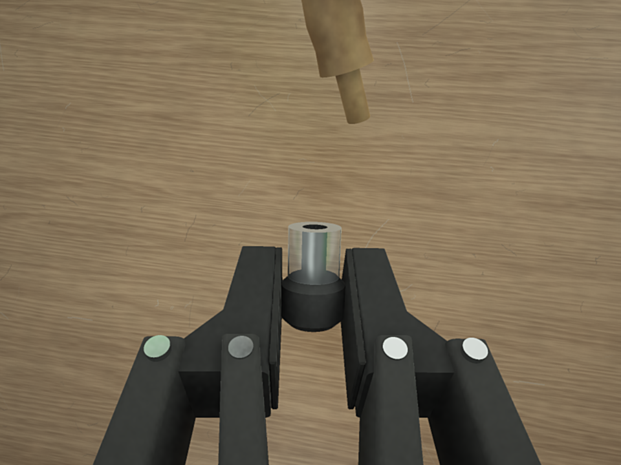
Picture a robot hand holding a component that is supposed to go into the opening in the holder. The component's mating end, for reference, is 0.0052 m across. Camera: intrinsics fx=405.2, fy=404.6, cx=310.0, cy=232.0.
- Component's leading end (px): [358, 119]
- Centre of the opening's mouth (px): [314, 226]
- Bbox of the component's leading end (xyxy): [347, 115, 370, 124]
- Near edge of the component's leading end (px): [360, 122]
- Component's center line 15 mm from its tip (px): [341, 48]
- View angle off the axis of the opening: 79°
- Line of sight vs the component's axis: 75°
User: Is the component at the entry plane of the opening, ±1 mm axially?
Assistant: No
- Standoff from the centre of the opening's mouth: 24.6 mm
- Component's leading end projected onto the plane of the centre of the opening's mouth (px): [353, 228]
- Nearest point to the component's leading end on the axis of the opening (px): [318, 118]
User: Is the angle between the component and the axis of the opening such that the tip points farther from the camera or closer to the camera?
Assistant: Farther
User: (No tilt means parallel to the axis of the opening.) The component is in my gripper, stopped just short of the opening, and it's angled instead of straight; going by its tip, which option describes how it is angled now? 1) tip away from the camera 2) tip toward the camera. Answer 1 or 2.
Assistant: 1
